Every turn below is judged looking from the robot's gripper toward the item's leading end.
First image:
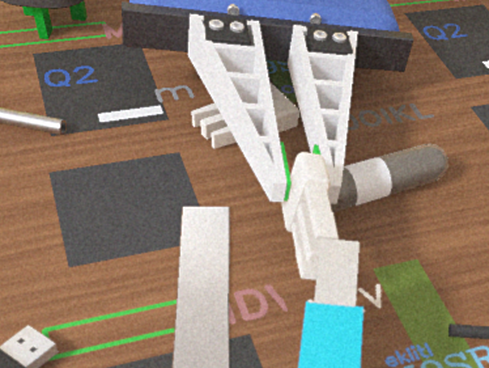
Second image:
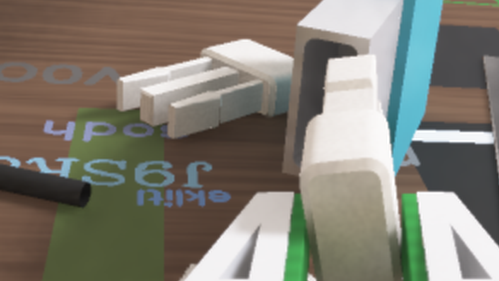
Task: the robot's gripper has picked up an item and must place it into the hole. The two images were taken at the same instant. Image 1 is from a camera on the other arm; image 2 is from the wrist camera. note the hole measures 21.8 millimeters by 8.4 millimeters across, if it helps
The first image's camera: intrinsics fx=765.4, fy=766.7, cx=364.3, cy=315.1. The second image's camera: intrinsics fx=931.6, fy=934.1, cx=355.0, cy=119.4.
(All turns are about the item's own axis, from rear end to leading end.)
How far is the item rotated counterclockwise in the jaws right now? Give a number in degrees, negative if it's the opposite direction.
+7.1
